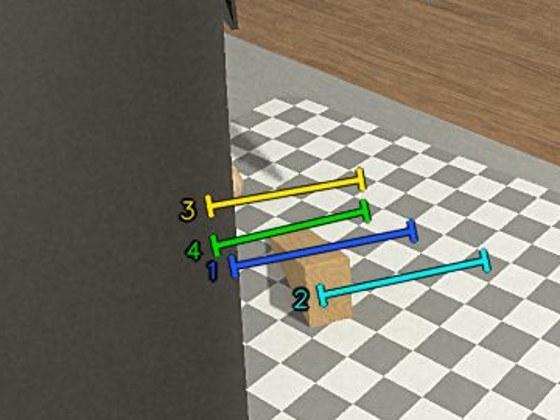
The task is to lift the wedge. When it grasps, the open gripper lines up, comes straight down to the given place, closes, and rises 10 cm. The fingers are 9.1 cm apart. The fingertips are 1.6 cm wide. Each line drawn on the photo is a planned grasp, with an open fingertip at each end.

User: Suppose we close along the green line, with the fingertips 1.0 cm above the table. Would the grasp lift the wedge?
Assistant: No
